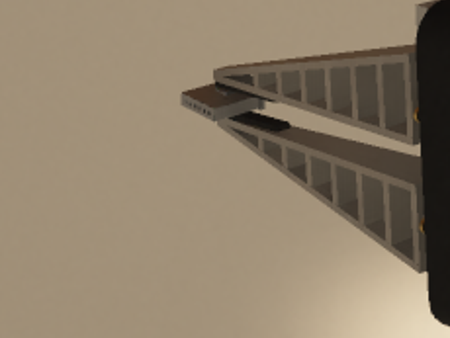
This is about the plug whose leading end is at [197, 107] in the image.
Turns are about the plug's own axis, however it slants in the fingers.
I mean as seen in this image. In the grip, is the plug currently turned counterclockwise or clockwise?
Clockwise
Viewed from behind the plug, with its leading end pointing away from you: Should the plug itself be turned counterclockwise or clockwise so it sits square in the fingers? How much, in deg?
Clockwise, 8°
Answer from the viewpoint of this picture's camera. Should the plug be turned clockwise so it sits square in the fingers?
No
